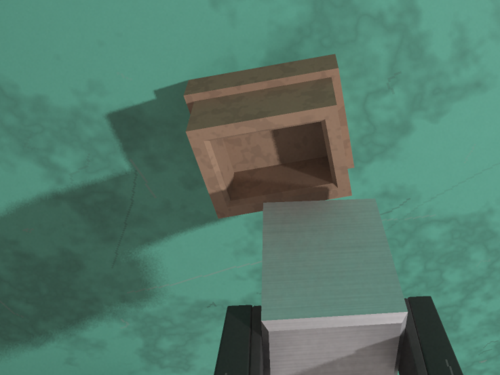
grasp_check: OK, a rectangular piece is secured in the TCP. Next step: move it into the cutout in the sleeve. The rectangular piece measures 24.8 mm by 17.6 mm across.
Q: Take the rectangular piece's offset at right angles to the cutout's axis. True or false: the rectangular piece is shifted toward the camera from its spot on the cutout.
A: False
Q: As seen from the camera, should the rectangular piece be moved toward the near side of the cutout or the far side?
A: near
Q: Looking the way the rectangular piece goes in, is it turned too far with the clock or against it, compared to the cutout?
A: With it
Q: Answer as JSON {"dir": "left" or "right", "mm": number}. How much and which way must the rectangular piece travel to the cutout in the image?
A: {"dir": "left", "mm": 9.6}
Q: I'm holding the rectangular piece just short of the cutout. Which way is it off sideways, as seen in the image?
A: Right.
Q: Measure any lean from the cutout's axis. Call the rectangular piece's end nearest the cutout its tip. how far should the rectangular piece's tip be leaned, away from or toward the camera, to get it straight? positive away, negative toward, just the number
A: -2°
